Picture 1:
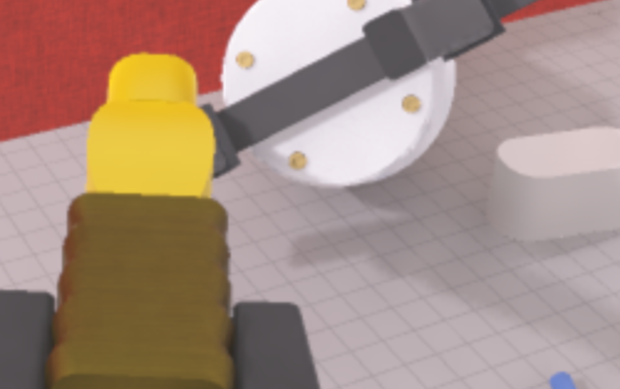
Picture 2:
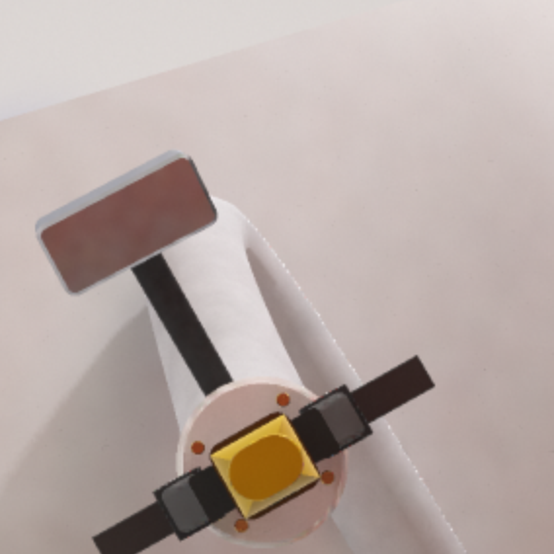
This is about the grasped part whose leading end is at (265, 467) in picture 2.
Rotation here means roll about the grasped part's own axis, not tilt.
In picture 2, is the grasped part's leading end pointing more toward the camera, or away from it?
toward
